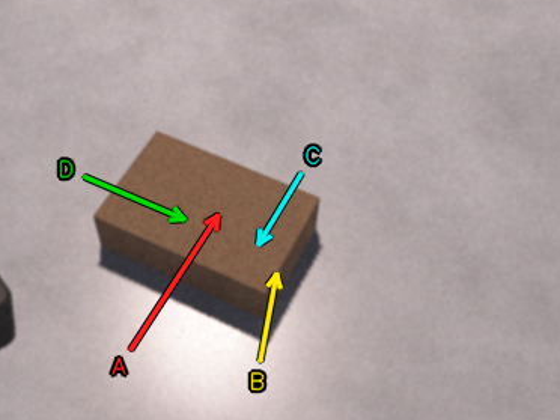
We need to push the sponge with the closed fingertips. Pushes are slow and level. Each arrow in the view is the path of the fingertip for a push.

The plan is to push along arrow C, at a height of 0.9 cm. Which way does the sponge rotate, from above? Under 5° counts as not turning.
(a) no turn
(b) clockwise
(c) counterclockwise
b
